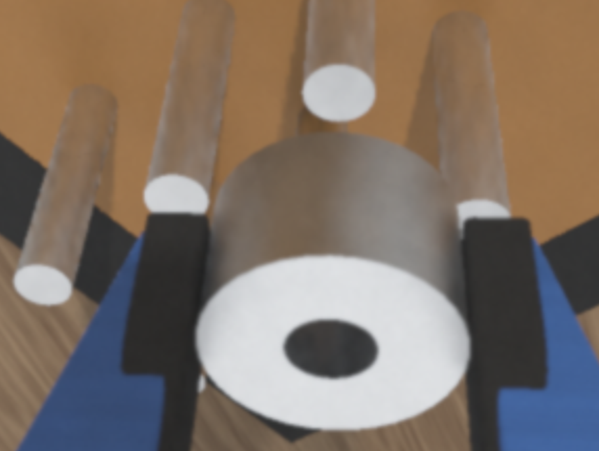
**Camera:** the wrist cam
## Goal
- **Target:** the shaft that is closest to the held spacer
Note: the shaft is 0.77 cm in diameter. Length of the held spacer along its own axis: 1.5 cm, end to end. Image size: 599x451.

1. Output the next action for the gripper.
It's lined up and straight, so push it straight on.
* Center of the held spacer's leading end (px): x=334, y=222
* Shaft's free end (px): x=338, y=93
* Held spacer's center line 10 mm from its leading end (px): x=332, y=301
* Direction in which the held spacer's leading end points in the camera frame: [0.11, -0.68, 0.72]
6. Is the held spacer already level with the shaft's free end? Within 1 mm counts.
No
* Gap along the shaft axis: 20 mm
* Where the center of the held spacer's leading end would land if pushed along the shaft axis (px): x=339, y=92
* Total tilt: 0°
